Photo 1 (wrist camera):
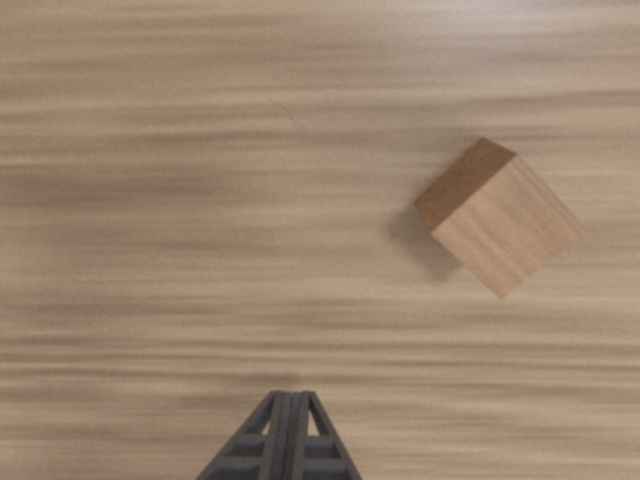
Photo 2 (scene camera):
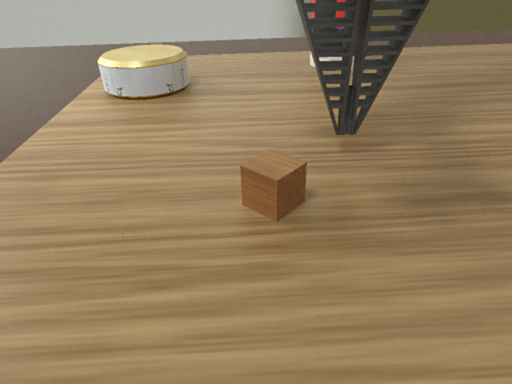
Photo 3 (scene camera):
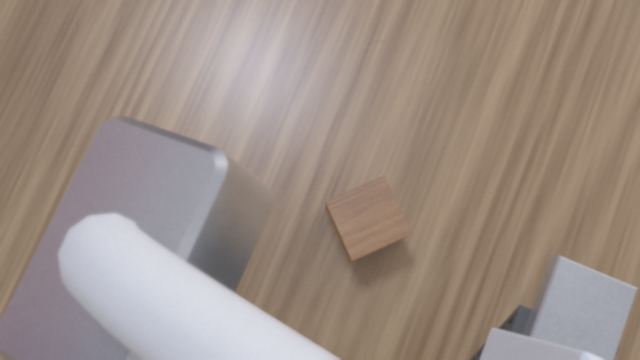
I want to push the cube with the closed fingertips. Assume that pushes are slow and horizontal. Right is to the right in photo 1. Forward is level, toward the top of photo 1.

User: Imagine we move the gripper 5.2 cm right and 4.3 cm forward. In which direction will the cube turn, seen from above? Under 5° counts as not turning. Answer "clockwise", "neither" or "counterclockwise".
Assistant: counterclockwise
